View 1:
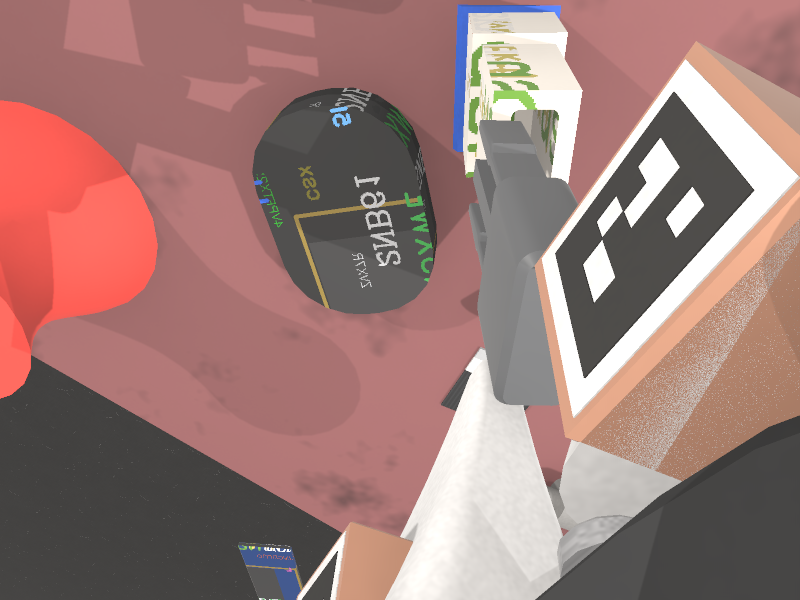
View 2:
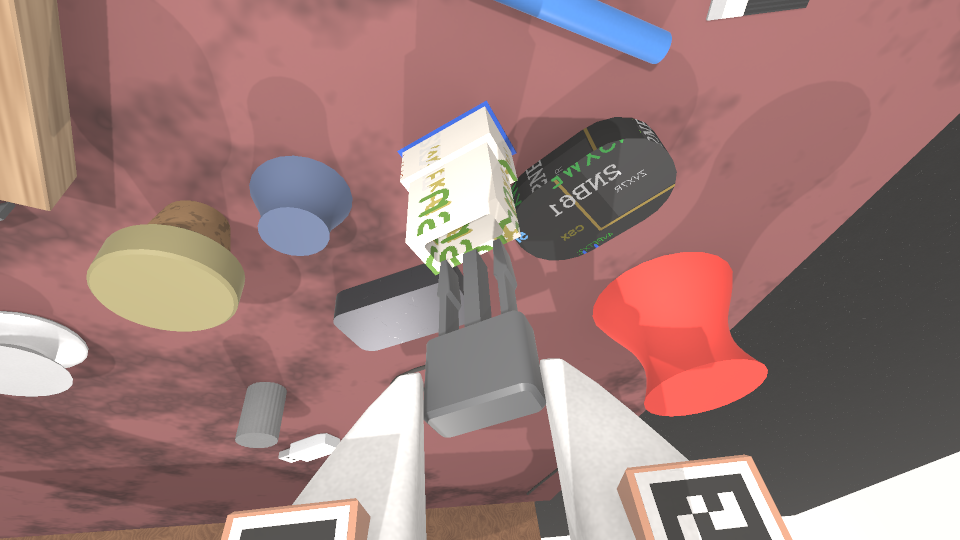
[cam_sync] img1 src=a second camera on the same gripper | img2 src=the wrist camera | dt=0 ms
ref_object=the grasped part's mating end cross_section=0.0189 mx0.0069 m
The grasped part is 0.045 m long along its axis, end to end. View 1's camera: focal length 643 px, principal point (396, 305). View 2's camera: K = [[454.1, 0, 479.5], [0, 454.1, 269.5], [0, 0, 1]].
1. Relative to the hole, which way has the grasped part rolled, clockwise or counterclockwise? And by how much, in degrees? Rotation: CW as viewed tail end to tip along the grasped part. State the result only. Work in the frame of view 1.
Clockwise, 4°
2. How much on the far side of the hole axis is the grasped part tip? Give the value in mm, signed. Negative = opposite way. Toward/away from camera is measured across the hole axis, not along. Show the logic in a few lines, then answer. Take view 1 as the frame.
View 1: tip at (494, 168), hole at (529, 165)
View 2: tip at (475, 259), hole at (463, 239)
Let g be the gap along the axis, d the offset away from view 1's camera, and s the offset to the right in view 1
s ≈ -5.9 mm
In view 1 it looks -1.4 mm out along the axis: 0.44 g + 0.9 d + 0.05 s = -1.4
In view 2 it looks 5.5 mm out along the axis: 0.65 g - 0.53 d - 0.54 s = 5.5
Solving: g = 1.8 mm, d = -2.1 mm
Answer: -2.1
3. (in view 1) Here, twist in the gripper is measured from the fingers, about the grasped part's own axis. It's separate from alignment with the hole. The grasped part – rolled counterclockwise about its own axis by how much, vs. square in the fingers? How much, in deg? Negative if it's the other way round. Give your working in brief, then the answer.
Across its tip, its midline runs from (473, 168) to (514, 169)
Square in the fingers, that would run from (476, 161) to (511, 176)
So it's rolled about 22° counterclockwise
Answer: +22
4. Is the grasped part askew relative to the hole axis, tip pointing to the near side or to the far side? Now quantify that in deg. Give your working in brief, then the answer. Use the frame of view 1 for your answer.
If it were straight, the grasped part would be seen about 26° from end-on
It's seen about 27° from end-on
Its tail end leans 27 - 26 = 1° to the far side, so its tip points to the near side
Answer: Near side, 1°
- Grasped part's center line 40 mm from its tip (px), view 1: (539, 312)
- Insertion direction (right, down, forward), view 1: [0.04, -0.60, 0.80]
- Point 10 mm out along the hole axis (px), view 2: (465, 266)
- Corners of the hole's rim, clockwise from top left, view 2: (422, 245), (490, 212), (505, 233), (439, 264)
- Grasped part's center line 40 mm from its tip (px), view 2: (482, 391)
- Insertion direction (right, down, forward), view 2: [-0.07, -0.70, 0.71]
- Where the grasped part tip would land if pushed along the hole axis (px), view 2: (474, 255)
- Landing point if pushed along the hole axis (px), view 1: (493, 164)
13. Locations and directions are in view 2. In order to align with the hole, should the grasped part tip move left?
Yes
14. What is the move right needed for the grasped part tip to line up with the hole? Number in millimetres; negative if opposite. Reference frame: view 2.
-2.5
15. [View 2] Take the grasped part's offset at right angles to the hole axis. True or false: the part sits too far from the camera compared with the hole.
True
